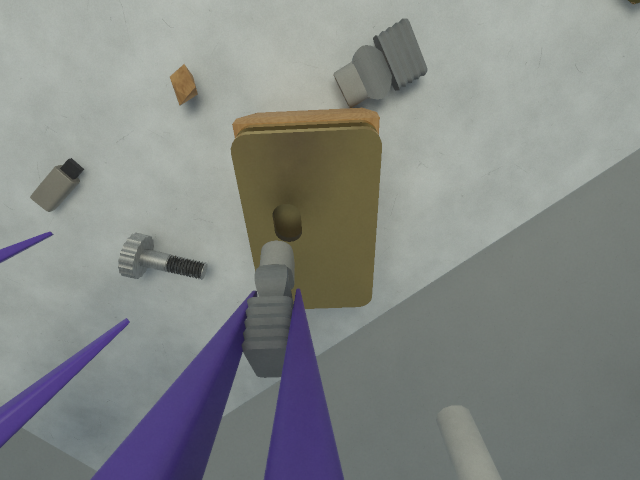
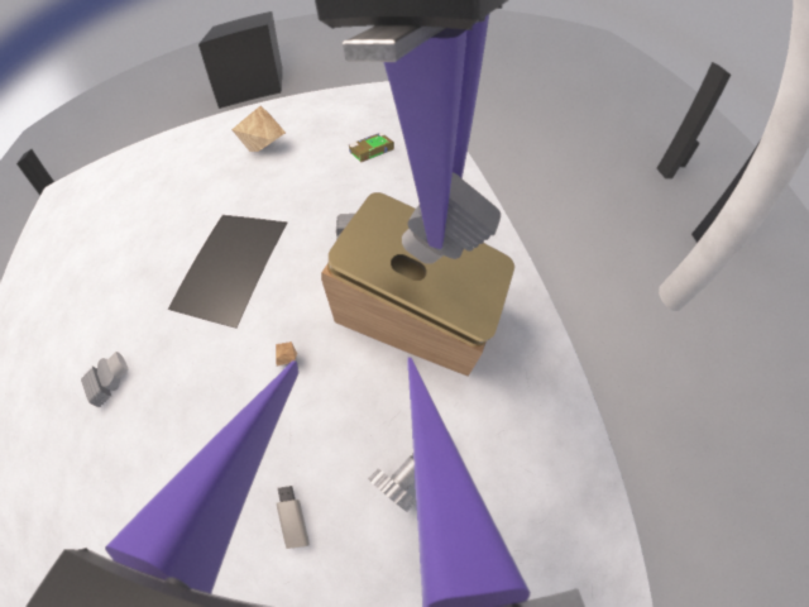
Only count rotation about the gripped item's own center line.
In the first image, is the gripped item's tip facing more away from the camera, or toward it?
Away
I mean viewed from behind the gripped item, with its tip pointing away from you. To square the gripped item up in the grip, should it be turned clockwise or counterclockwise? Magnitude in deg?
0 degrees
